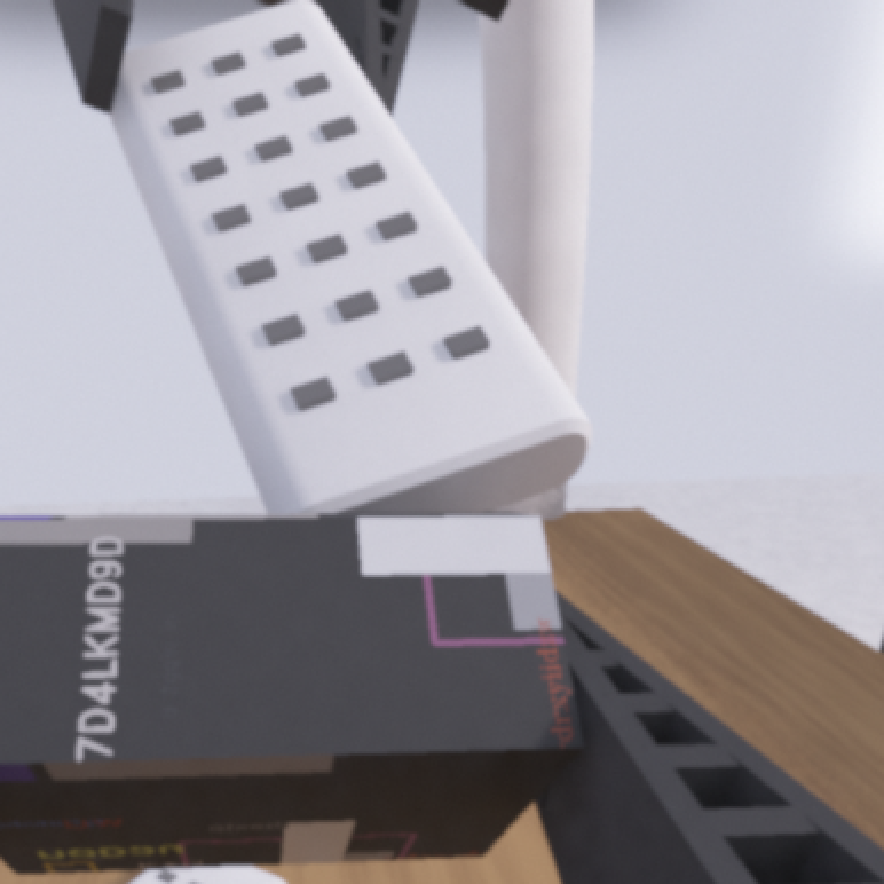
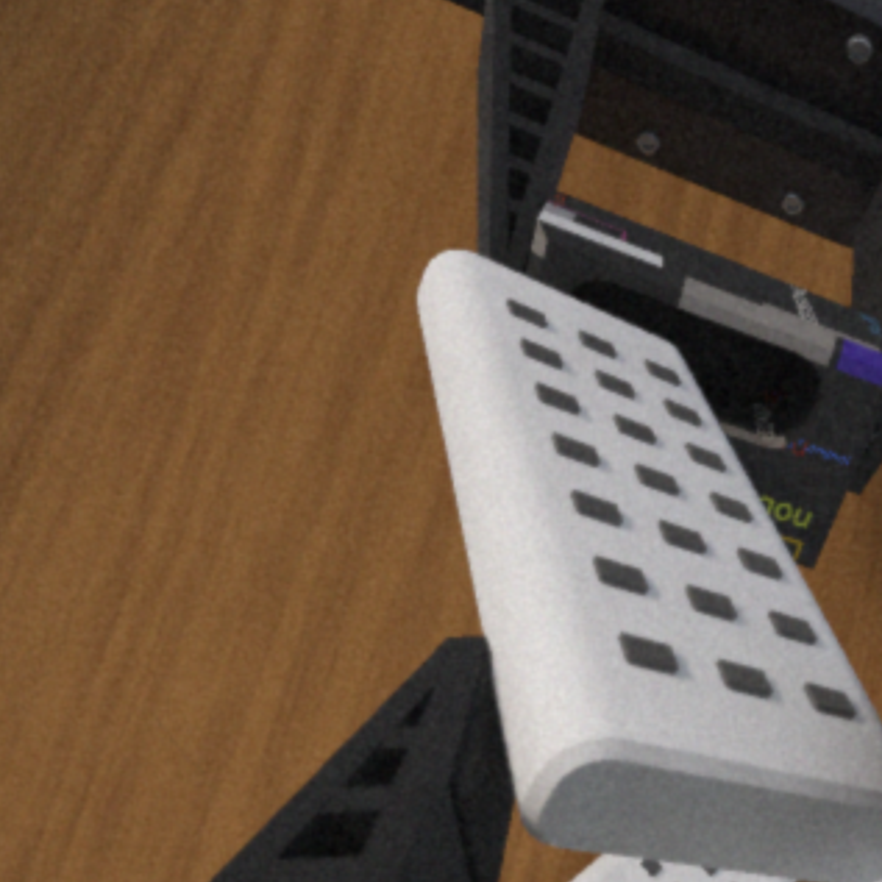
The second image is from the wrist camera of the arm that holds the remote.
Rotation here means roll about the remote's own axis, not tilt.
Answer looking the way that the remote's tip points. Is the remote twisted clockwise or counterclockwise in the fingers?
clockwise
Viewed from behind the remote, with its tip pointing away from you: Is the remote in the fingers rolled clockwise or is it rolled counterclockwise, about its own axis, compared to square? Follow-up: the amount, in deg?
30 deg clockwise
